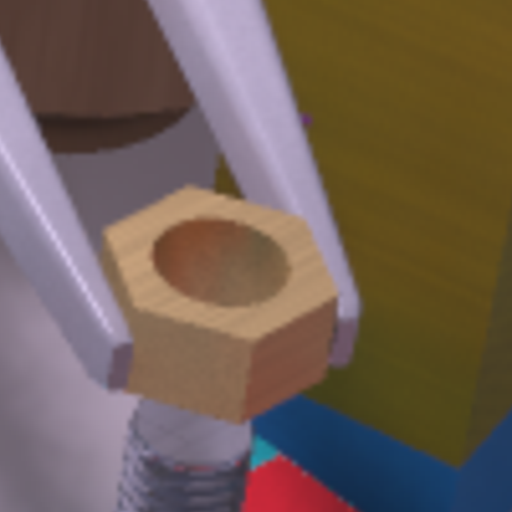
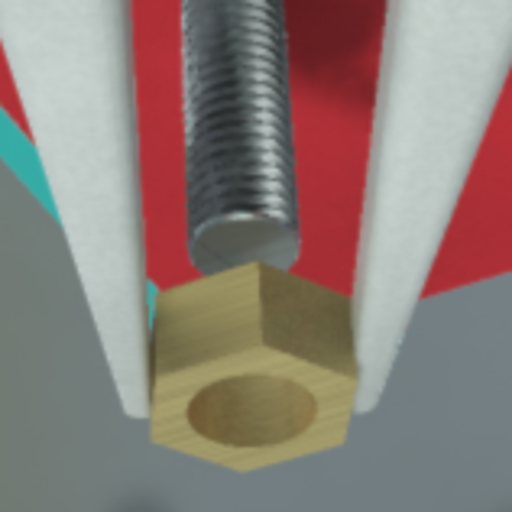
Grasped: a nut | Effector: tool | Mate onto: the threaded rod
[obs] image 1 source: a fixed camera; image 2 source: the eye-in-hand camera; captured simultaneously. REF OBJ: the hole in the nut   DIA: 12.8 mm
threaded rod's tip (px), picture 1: x=193, y=425
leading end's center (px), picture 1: x=207, y=347
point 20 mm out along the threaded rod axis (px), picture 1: x=220, y=258
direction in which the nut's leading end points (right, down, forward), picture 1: [-0.06, 0.84, 0.54]
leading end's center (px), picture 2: x=248, y=327
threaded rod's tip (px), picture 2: x=244, y=252
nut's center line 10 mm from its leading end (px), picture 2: x=252, y=410
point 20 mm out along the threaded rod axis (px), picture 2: x=251, y=414
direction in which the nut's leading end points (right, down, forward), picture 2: [-0.02, -0.83, 0.56]
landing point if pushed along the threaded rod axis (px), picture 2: x=244, y=253
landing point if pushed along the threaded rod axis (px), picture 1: x=194, y=426
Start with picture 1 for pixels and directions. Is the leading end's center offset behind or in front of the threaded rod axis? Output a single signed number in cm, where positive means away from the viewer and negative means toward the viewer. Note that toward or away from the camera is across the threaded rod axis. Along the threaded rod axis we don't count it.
0.0
